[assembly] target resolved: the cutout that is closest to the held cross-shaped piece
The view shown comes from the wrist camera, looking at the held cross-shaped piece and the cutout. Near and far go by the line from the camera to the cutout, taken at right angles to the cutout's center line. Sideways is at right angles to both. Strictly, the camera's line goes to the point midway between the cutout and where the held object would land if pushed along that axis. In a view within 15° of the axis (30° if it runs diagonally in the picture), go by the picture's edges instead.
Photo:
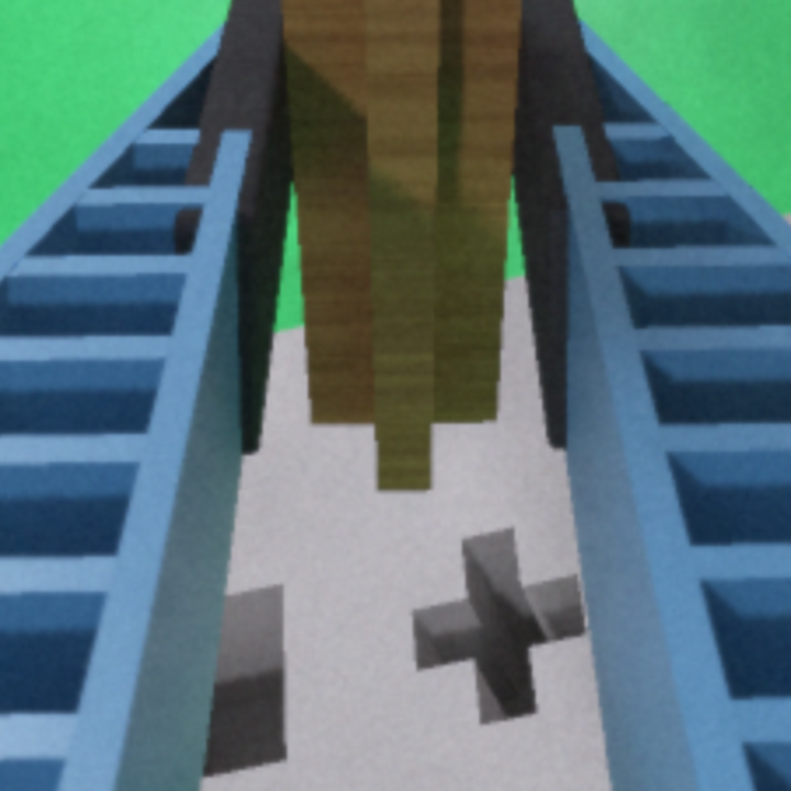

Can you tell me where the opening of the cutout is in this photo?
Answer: (497, 622)
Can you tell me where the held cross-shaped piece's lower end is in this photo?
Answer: (403, 398)
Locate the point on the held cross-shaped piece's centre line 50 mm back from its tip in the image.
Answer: (402, 103)
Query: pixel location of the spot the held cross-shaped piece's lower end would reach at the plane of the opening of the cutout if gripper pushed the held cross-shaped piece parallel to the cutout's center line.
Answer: (493, 574)
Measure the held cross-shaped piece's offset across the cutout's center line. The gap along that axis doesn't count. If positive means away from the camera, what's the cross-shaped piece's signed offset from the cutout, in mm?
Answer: +5 mm
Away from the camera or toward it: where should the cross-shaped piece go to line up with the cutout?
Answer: Toward it
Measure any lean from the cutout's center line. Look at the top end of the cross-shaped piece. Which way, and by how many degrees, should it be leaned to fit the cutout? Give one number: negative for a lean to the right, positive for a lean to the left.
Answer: +13°
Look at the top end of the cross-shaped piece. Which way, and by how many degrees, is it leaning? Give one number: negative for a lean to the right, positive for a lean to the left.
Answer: -13°
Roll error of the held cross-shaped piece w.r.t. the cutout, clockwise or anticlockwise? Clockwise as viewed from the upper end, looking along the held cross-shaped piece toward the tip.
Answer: Clockwise
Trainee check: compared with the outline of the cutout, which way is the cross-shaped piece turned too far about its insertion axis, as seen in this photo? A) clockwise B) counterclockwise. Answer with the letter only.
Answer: A
